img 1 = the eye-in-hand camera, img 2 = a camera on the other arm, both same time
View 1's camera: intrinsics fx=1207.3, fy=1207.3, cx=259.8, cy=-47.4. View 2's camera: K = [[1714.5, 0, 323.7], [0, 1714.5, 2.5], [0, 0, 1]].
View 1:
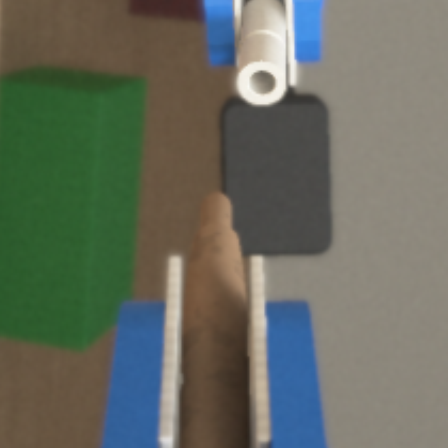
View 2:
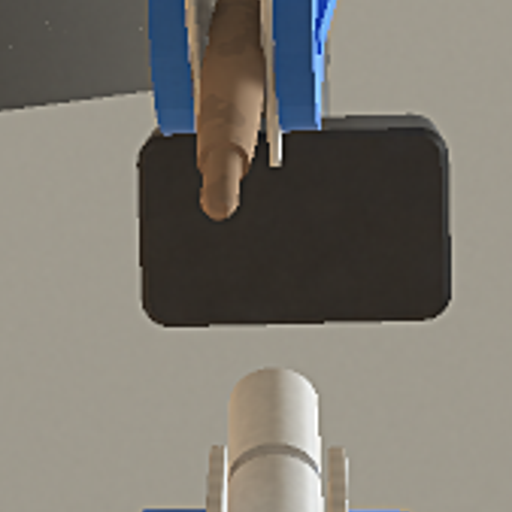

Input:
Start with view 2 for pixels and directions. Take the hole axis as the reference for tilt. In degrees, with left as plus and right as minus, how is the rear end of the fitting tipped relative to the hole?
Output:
-2.6°

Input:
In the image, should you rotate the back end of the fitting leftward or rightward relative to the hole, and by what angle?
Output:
Leftward, 2.6°

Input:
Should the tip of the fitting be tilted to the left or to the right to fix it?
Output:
The tip should be tilted to the right.

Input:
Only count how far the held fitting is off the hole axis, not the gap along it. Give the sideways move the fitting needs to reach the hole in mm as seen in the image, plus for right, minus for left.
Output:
+4.9 mm

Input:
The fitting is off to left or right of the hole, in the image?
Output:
Left

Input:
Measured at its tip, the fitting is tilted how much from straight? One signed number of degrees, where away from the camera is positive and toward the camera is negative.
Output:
+3.5°

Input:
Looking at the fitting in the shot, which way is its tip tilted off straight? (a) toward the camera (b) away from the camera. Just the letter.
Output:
b

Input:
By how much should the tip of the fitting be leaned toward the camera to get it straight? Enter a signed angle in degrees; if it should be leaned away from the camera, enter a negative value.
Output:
3.5°
